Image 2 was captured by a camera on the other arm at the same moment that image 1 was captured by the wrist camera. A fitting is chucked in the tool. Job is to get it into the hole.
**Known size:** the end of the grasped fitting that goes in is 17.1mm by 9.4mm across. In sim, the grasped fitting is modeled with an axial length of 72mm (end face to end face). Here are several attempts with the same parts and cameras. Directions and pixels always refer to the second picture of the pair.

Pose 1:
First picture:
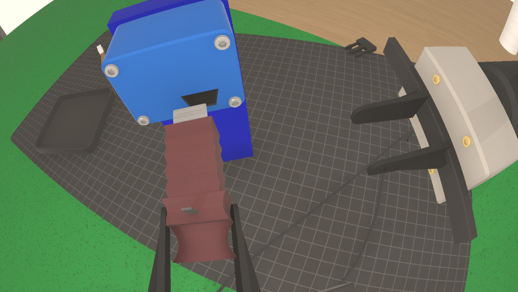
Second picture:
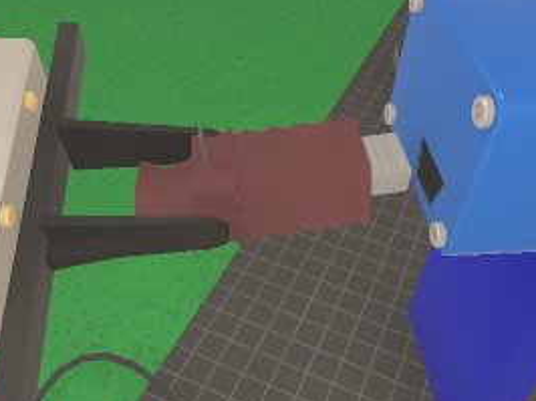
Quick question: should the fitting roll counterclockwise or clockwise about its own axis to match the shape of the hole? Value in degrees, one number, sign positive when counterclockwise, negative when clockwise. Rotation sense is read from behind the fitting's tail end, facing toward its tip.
-1

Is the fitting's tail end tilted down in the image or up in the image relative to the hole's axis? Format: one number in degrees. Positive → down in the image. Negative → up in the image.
6

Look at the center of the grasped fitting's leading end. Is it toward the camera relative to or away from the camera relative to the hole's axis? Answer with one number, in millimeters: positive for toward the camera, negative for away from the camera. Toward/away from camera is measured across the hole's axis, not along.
-5.3

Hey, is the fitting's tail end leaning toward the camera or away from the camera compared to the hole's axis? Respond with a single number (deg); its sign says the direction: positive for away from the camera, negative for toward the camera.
5
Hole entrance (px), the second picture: (427, 174)
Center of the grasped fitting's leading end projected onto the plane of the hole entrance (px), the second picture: (420, 164)
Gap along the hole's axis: 5.1 mm

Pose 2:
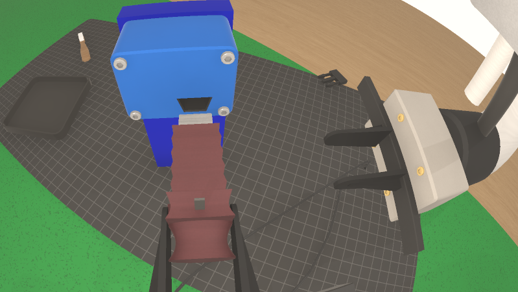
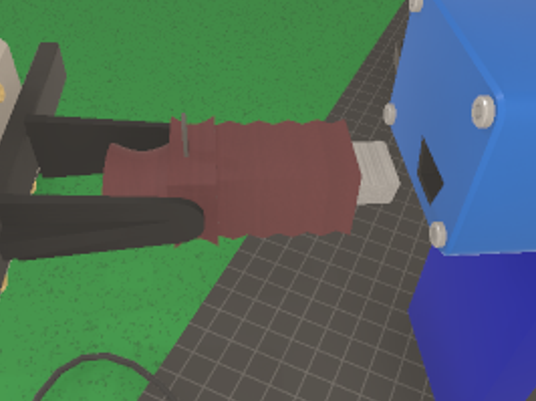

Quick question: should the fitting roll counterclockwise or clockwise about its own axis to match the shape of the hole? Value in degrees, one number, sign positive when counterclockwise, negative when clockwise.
0

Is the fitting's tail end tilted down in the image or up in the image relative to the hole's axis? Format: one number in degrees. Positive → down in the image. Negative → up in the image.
0

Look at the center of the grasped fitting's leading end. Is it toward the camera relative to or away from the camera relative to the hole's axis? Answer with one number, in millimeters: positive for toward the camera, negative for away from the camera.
0.0

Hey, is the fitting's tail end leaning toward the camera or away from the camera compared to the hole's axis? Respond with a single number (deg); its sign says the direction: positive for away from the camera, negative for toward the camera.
0
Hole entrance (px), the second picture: (427, 174)
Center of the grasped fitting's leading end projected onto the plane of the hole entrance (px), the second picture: (427, 174)
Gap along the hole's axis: 10.7 mm
